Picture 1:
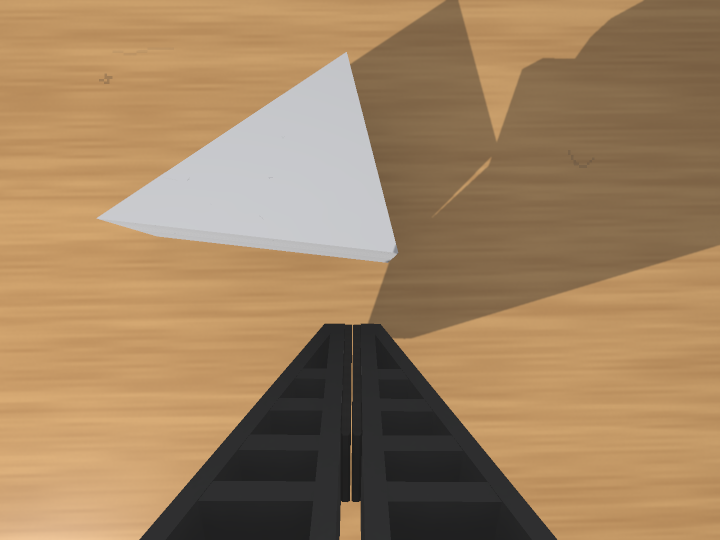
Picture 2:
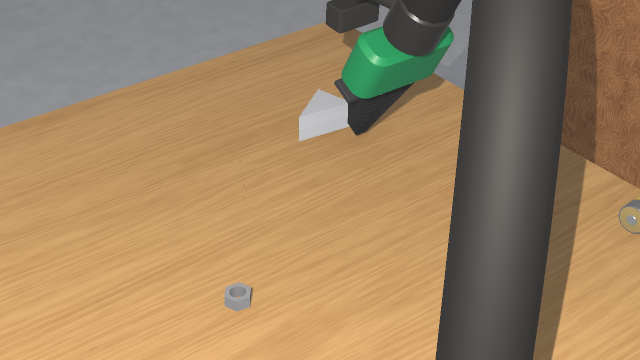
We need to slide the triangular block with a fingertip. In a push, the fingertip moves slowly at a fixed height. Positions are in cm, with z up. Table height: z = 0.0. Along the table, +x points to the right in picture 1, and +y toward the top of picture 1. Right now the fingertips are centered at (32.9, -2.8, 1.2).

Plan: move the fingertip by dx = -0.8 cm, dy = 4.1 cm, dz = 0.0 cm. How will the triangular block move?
It slides, and turns counterclockwise by about 35° (seen from above).
